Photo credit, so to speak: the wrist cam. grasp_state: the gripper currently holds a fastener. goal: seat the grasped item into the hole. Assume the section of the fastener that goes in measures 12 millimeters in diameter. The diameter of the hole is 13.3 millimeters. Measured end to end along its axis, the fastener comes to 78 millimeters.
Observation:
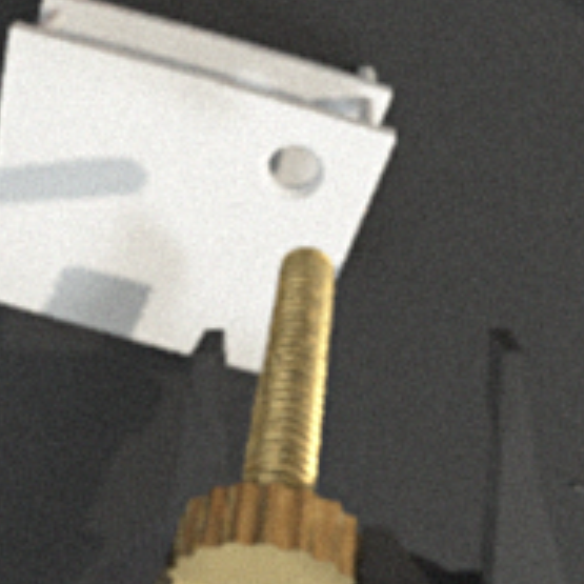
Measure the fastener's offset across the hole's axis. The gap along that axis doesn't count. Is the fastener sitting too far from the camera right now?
No

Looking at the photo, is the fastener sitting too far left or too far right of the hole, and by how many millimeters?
Too far right, 5.9 mm

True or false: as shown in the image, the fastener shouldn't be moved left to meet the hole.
False

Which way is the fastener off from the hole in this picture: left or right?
right

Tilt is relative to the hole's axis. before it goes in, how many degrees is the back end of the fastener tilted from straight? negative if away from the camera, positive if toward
-2°

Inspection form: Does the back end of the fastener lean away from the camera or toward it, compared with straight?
The back end leans 2° away from the camera.

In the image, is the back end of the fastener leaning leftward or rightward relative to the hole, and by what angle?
Leftward, 2°
